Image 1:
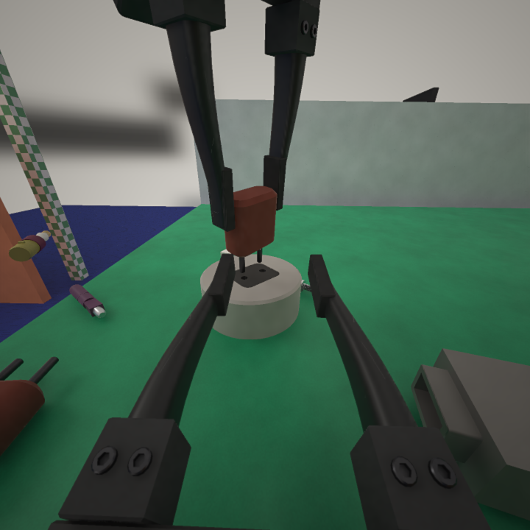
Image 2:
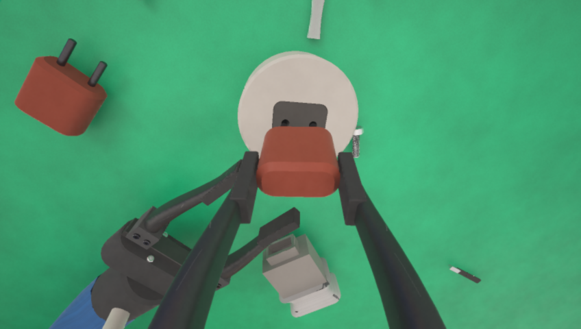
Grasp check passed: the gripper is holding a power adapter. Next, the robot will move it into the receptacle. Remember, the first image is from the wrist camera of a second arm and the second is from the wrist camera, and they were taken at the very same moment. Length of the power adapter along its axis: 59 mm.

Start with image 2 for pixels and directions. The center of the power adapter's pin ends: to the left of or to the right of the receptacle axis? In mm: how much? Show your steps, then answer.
Tip at (298, 125), receptacle at (299, 124)
Gap along the axis ≈ 7.0 mm
Pushed straight in, it lands at (297, 122)
Its miss has a component of 1.4 px left
Scale that way ≈ 1.49 px/mm
Offset = 1.4 / 1.49 = 0.9 mm
Answer: 0.9 mm left
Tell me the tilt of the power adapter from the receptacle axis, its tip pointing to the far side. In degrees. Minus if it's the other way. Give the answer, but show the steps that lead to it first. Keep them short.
Tip at (298, 125)
50 mm back along its center line: (297, 172)
If it were straight, that would be at (310, 160)
The difference has a component of 8.0 px to the far side
At about 1.81 px/mm, that's 8.0 / 1.81 = 4.4 mm
Its rear end leans asin(4.4 / 50) = 5° that way, so its tip points to the near side
Answer: -5
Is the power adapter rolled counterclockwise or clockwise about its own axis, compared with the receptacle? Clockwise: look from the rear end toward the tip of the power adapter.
Counterclockwise
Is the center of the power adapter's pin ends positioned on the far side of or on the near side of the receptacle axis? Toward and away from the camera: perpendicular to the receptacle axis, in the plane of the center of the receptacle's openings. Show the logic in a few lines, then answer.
Image 2: tip at (298, 125), receptacle at (299, 124)
Image 1: tip at (251, 266), receptacle at (253, 274)
Let g be the gap along the axis, d the offset away from image 2's camera, and s the offset to the right in image 2
s ≈ -0.9 mm
In image 2 it looks 0.8 mm out along the axis: 0.34 g + 0.94 d + 0.01 s = 0.8
In image 1 it looks 6.1 mm out along the axis: 0.88 g - 0.21 d + 0.43 s = 6.1
Solving: g = 7.0 mm, d = -1.7 mm
Answer: Near side
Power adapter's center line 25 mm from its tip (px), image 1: (251, 239)
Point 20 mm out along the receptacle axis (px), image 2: (303, 134)
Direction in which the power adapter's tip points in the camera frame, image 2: [0.03, -0.58, 0.81]
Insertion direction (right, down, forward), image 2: [-0.09, -0.46, 0.88]
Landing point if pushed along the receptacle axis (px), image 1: (251, 274)
